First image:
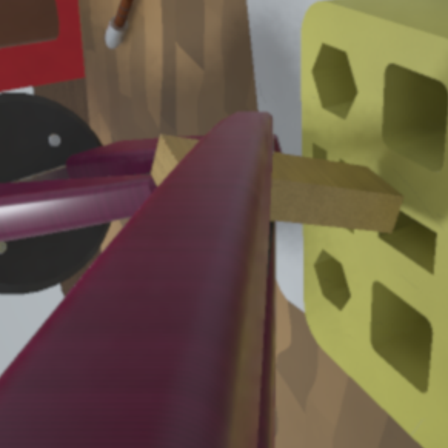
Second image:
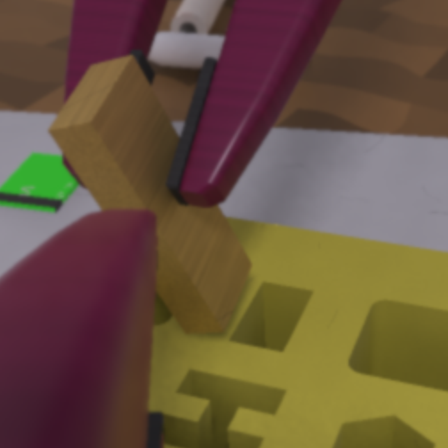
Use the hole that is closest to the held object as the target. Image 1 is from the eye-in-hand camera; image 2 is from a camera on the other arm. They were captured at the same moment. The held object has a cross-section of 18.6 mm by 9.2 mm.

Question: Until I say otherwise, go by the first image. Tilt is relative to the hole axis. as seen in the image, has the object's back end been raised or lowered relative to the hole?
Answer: it's been raised.
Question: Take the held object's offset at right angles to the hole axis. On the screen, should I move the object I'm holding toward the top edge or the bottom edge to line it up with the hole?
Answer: bottom
